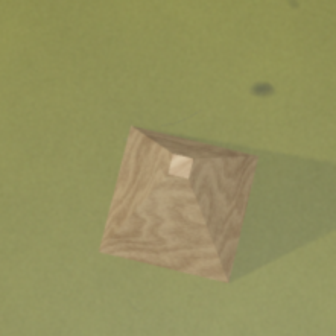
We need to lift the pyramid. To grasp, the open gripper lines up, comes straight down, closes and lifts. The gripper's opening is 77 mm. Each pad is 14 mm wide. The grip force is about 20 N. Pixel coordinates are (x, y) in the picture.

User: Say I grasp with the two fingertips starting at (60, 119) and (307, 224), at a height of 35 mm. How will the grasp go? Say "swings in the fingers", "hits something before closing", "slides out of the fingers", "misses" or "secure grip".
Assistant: secure grip
